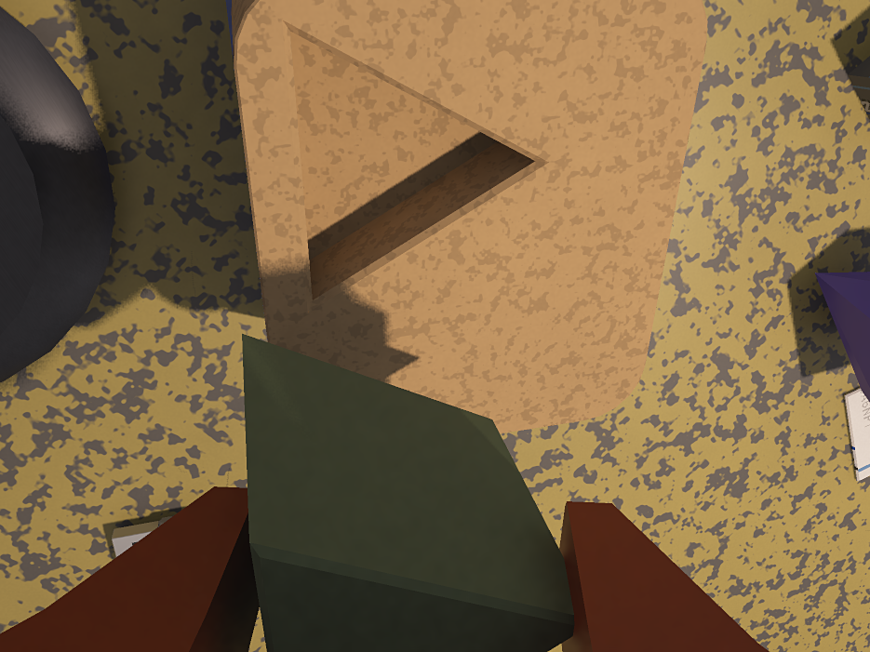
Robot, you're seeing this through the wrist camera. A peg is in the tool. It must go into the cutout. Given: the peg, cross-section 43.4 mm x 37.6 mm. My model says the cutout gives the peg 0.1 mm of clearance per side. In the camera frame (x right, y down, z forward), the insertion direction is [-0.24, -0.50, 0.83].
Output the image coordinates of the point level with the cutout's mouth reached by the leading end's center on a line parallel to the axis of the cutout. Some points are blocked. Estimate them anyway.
[326, 372]

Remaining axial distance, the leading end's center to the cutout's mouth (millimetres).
18.2 mm

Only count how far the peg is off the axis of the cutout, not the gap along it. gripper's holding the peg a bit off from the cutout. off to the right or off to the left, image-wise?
to the left

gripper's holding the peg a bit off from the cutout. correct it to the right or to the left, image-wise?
to the right

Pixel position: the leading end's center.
[339, 439]

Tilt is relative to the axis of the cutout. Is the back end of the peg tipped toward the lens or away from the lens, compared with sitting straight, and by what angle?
Toward the lens, 4°

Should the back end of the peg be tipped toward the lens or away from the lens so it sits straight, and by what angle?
Away from the lens, 4°

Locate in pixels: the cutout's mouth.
[384, 174]

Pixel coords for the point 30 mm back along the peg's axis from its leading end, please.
[370, 586]

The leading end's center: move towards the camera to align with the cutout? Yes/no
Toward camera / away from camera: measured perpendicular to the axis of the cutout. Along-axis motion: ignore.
yes
